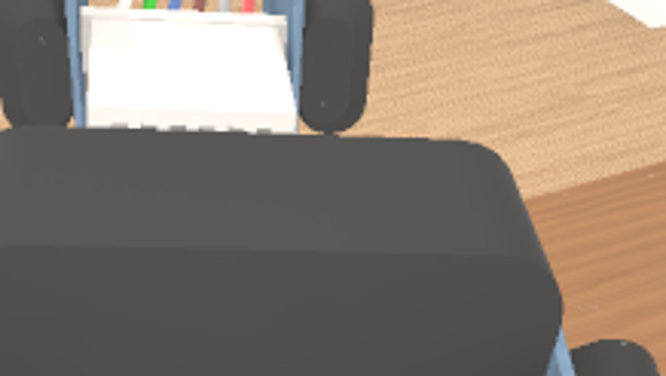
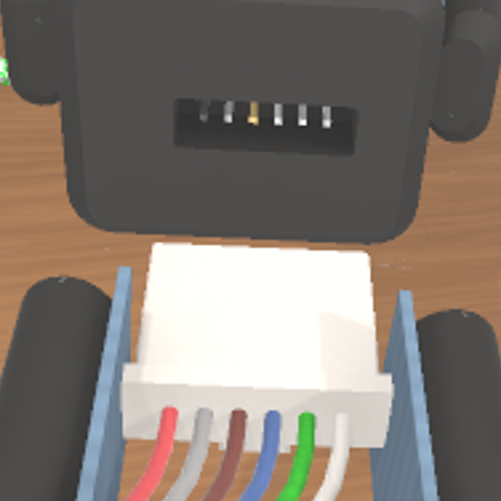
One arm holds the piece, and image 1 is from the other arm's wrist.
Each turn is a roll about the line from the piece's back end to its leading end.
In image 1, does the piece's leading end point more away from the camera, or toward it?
Toward
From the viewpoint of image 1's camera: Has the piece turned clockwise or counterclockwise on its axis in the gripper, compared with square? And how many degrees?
Clockwise, 3°
